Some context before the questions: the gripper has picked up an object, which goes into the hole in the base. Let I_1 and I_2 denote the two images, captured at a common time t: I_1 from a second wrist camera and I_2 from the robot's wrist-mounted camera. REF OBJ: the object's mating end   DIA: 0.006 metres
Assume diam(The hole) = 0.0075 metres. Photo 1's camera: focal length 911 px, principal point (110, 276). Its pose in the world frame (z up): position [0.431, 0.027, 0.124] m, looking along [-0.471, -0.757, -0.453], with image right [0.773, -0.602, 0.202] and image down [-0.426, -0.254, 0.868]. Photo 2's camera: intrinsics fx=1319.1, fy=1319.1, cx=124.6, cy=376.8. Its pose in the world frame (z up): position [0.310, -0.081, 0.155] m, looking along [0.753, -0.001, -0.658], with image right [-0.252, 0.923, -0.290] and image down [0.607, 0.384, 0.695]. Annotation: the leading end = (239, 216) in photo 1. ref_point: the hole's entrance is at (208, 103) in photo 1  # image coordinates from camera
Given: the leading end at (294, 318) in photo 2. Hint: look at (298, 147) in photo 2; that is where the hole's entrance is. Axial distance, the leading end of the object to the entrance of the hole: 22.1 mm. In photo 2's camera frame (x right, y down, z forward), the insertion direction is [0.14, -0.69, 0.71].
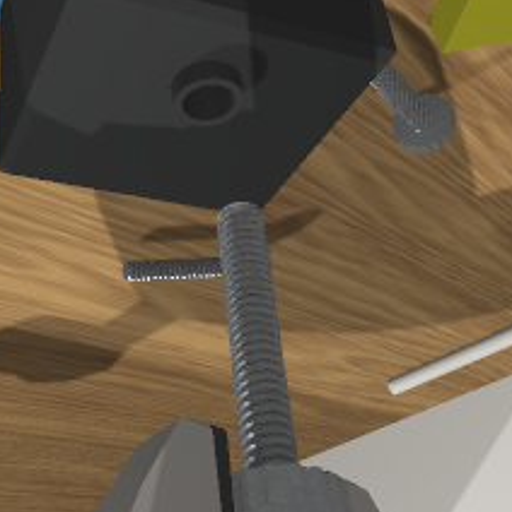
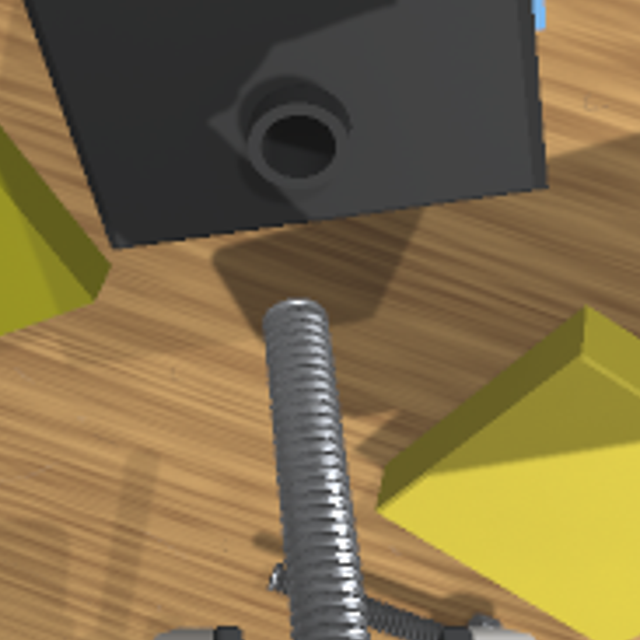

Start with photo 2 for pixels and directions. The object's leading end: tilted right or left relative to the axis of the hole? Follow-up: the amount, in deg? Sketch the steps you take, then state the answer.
Leading end at (294, 318)
30 mm back along its center line: (327, 610)
If it were straight, that would be at (277, 584)
The difference has a component of 53.4 px right
At about 13.52 px/mm, that's 53.4 / 13.52 = 3.9 mm
Its tail end leans asin(3.9 / 30) = 7° that way, so its leading end points left
Answer: Left, 7 deg
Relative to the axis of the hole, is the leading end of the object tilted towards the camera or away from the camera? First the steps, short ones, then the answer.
Leading end at (294, 318)
30 mm back along its center line: (327, 610)
If it were straight, that would be at (277, 584)
The difference has a component of 26.3 px away from the camera
At about 8.16 px/mm, that's 26.3 / 8.16 = 3.2 mm
Its tail end leans asin(3.2 / 30) = 6° that way, so its leading end points towards the camera
Answer: Towards
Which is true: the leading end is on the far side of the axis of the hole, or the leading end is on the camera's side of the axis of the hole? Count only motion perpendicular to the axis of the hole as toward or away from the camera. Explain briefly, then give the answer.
Photo 2: leading end at (294, 318), hole at (298, 147)
Photo 1: leading end at (239, 216), hole at (208, 103)
Let g be the gap along the axis, d the offset away from photo 2's camera, and s the offset to the right in photo 2
s ≈ 0.8 mm
In photo 2 it looks 15.2 mm out along the axis: 0.56 g + 0.83 d = 15.2
In photo 1 it looks 14.7 mm out along the axis: 0.76 g - 0.47 d - 0.46 s = 14.7
Solving: g = 22.0 mm, d = 3.5 mm
Answer: Far side
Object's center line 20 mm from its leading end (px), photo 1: (255, 343)
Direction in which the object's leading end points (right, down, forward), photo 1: [0.00, -0.76, 0.64]
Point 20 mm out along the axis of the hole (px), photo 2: (289, 272)
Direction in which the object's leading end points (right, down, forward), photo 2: [0.00, -0.76, 0.64]
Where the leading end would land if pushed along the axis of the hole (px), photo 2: (304, 176)
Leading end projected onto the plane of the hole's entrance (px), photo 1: (219, 86)
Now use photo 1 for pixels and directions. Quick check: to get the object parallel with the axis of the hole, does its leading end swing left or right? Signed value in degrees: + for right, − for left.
-1
